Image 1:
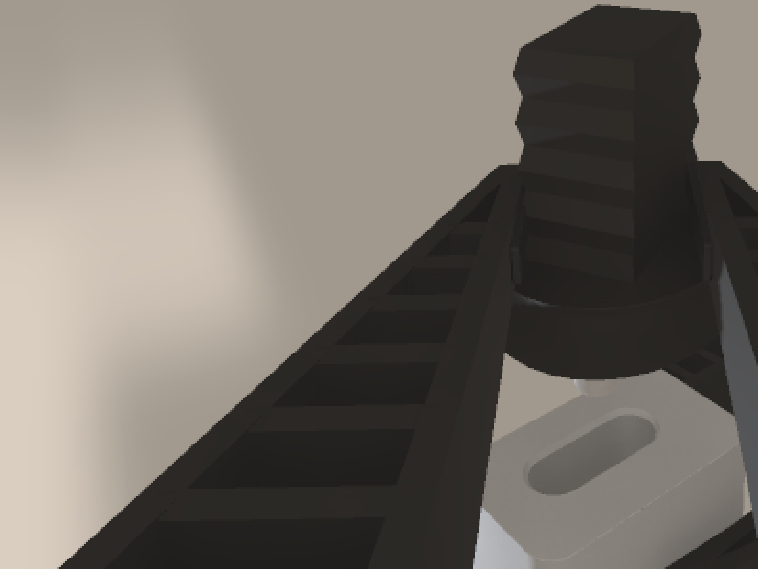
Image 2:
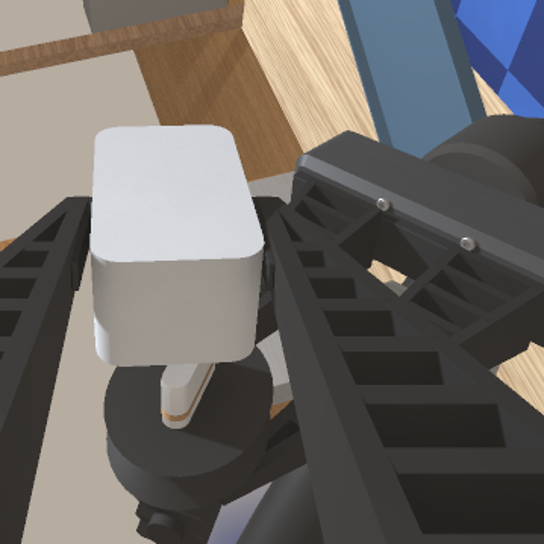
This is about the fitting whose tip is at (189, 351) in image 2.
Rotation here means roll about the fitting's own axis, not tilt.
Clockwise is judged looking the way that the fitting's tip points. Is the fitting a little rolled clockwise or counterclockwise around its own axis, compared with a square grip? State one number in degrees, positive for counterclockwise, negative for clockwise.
-23.2
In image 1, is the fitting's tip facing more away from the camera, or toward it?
Away
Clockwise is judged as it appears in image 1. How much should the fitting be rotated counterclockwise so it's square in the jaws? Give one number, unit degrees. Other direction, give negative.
23.2
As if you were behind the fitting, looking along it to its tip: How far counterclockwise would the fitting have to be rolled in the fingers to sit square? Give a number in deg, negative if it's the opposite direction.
23.2
